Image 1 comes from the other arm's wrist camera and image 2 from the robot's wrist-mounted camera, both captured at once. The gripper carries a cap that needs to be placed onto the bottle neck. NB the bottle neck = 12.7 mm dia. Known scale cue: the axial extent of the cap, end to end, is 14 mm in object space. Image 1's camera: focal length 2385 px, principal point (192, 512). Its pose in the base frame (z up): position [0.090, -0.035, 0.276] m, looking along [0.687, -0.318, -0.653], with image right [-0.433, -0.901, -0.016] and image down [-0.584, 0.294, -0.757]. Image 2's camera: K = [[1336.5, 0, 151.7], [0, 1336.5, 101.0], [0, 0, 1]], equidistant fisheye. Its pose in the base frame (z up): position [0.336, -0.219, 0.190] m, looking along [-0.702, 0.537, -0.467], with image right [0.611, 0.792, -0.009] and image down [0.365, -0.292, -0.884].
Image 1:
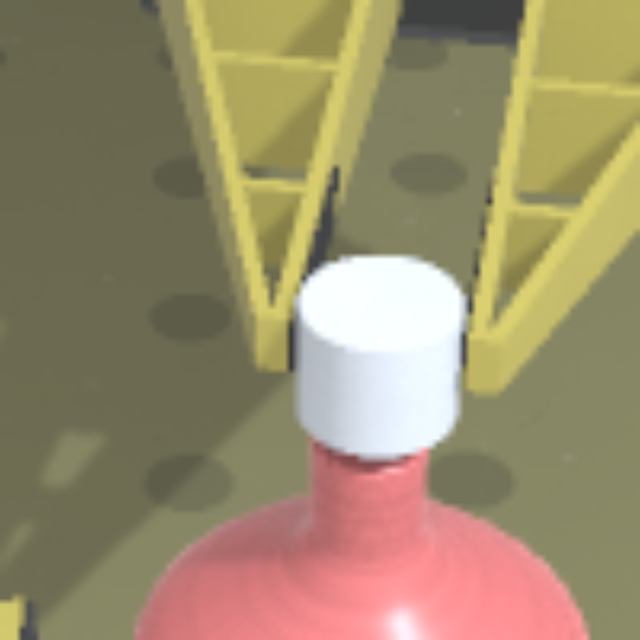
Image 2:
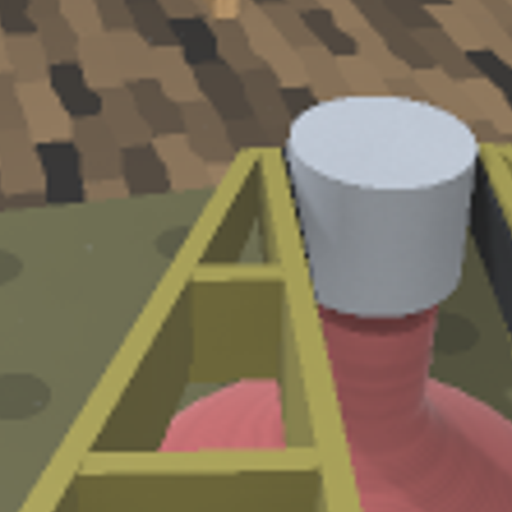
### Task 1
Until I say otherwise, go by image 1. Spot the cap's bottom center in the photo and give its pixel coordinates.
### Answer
(376, 408)
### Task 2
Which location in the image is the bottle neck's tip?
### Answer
(370, 436)
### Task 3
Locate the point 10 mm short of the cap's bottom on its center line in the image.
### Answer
(380, 333)
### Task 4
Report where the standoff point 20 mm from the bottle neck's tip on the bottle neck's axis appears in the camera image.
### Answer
(376, 286)
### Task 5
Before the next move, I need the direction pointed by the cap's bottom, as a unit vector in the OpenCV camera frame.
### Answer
[0.02, 0.76, 0.65]
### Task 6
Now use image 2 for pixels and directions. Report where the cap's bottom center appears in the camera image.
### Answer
(372, 265)
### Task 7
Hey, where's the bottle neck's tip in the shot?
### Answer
(374, 297)
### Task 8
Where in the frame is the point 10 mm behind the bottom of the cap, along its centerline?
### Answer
(380, 177)
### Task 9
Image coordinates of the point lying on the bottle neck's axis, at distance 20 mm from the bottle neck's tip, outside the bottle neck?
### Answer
(391, 120)
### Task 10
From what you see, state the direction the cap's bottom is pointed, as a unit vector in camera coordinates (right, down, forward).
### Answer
[0.01, 0.88, 0.47]
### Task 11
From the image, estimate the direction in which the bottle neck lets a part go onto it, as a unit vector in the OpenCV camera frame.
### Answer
[0.01, 0.88, 0.47]
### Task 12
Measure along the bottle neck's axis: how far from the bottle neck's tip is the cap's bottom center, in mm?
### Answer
4.0 mm
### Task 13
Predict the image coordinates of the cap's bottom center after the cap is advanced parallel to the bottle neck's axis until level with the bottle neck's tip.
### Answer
(368, 298)
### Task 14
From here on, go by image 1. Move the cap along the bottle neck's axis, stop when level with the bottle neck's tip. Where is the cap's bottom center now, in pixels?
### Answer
(375, 437)
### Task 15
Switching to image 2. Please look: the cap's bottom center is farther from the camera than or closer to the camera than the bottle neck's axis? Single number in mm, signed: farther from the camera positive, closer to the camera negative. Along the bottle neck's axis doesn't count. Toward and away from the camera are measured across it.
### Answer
-0.1
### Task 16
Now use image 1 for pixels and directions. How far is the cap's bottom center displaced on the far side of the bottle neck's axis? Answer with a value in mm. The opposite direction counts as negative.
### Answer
-0.1
